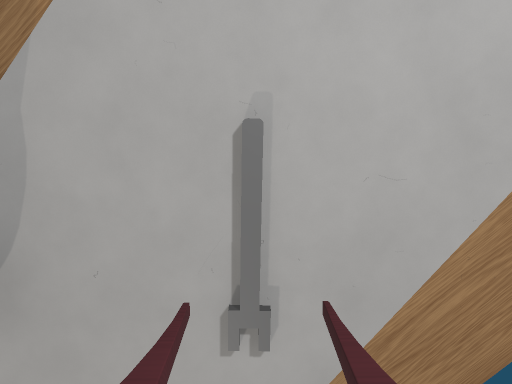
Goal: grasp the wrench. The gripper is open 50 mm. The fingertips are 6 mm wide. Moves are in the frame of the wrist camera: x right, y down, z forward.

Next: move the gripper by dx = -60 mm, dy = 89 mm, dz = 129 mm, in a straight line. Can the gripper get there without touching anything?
Yes

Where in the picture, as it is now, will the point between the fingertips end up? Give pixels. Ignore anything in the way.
[175, 370]

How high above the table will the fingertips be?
24 mm

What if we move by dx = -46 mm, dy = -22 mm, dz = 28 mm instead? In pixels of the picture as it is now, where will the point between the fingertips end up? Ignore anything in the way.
[156, 239]

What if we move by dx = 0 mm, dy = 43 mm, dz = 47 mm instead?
[256, 362]
